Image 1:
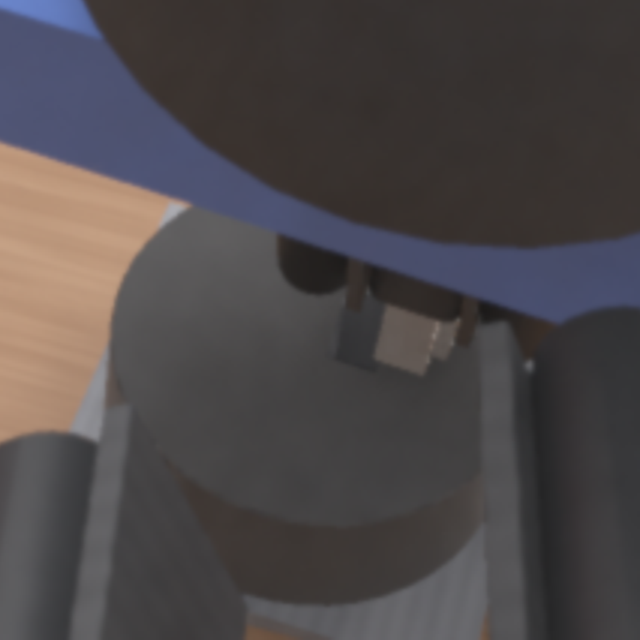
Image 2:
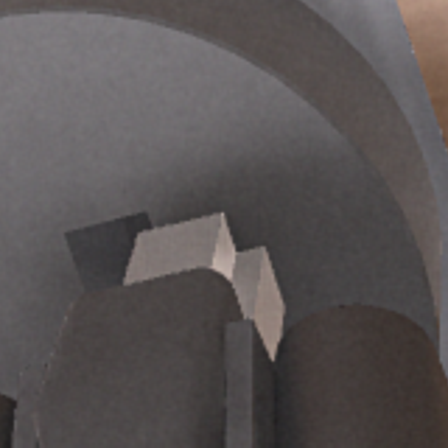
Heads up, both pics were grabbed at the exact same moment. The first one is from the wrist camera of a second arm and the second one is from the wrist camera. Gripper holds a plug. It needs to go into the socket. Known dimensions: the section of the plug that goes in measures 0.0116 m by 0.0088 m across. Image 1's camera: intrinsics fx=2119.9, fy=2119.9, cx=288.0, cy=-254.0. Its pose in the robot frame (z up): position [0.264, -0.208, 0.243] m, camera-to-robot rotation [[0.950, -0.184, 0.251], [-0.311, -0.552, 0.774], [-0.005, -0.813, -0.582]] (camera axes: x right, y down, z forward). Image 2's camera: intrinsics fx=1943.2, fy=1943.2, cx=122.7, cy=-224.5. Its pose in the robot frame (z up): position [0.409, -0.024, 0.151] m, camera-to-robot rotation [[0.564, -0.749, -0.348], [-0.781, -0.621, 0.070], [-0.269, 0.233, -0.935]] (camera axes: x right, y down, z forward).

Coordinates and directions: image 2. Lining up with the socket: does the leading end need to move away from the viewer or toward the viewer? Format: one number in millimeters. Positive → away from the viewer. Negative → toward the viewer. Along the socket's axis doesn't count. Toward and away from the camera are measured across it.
3
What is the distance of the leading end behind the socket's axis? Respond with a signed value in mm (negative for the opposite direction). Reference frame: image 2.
-3
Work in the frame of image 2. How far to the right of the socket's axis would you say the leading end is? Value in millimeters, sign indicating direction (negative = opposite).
5
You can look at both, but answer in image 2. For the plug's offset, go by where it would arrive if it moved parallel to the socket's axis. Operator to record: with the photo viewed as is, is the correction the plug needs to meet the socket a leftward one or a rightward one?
Leftward
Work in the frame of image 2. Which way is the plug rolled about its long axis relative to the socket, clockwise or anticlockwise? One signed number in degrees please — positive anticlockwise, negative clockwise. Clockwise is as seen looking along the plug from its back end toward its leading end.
-2
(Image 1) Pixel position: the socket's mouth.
[361, 329]
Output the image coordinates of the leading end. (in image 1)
[410, 332]
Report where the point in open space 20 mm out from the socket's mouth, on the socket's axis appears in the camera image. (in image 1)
[380, 229]
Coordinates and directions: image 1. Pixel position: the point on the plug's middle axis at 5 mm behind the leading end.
[416, 309]
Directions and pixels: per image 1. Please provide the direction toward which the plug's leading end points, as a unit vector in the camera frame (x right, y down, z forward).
[-0.12, 0.78, 0.62]
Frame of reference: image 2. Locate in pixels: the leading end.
[204, 291]
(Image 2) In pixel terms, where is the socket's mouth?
[130, 291]
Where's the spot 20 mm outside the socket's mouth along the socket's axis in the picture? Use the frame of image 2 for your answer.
[80, 428]
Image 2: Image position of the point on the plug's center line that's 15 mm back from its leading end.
[182, 395]
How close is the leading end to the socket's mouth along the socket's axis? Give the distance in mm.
3 mm
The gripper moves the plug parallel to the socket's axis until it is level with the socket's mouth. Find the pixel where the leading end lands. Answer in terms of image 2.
[208, 275]
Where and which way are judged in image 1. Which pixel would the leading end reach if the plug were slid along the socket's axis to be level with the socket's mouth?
[407, 345]
